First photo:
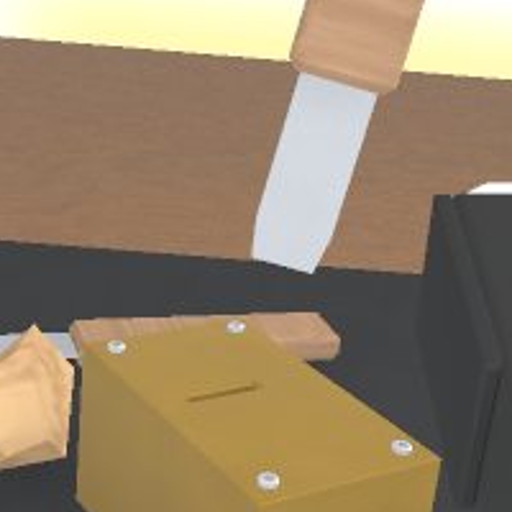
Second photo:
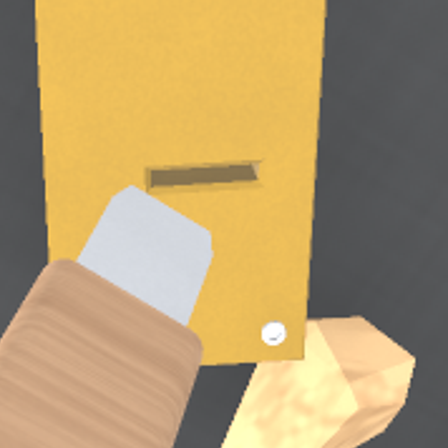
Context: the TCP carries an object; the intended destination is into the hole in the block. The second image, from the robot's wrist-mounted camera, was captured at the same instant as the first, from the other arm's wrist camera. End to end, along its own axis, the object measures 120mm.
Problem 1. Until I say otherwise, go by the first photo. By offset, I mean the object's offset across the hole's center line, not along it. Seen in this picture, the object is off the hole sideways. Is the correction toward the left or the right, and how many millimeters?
Toward the left, 9.3 mm

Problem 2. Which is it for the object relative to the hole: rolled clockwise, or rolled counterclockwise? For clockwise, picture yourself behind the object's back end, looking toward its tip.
clockwise

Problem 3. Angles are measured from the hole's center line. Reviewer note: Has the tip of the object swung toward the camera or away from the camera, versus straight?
The tip has swung 8° toward the camera.

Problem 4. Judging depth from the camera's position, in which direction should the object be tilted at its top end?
Toward the camera's position

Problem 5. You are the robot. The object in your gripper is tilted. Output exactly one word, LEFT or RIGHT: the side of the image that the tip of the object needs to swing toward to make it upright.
RIGHT

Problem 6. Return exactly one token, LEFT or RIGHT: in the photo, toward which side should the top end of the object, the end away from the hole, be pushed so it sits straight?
LEFT
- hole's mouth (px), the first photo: x=223, y=390
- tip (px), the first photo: x=281, y=265
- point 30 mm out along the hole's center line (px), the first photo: x=236, y=257
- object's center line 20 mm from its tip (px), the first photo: x=311, y=170
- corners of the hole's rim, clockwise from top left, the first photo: x=185, y=395, x=253, y=381, x=259, y=386, x=191, y=400
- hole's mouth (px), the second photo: x=205, y=177
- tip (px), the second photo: x=170, y=210
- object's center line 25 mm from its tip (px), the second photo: x=138, y=279
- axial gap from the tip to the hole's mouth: 29.4 mm
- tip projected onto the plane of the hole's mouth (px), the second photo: x=155, y=147
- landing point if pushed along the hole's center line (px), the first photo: x=266, y=395
